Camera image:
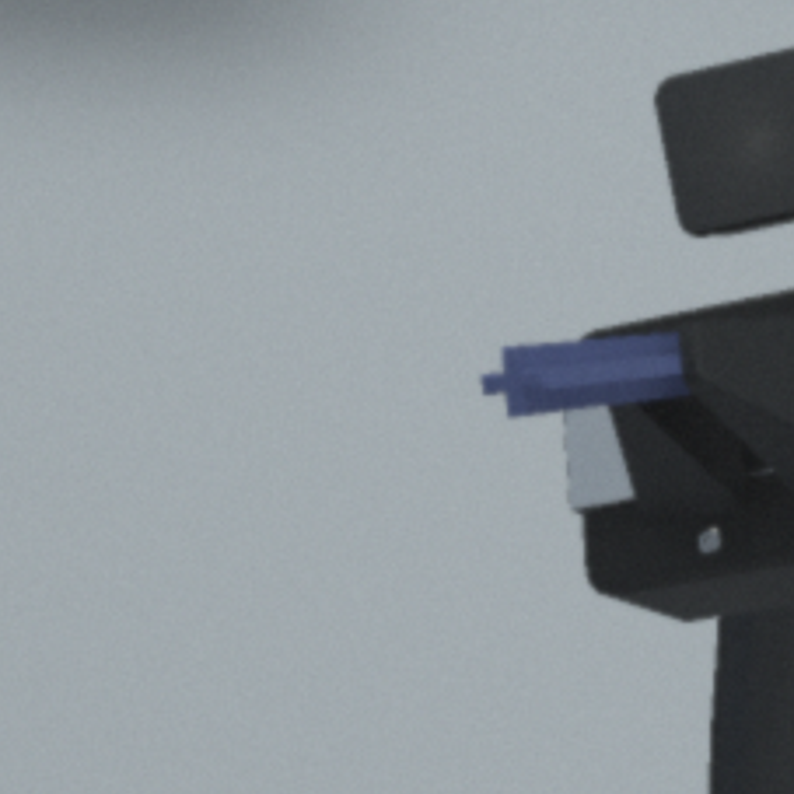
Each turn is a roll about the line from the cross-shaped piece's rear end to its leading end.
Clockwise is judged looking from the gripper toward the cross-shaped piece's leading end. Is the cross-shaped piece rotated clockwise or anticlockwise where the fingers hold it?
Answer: anticlockwise
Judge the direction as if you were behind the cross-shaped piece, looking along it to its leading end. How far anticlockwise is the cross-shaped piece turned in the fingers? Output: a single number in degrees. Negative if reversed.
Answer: 5
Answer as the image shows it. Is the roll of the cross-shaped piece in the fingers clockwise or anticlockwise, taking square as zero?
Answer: clockwise
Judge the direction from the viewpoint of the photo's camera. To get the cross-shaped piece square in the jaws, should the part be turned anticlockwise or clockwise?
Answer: anticlockwise
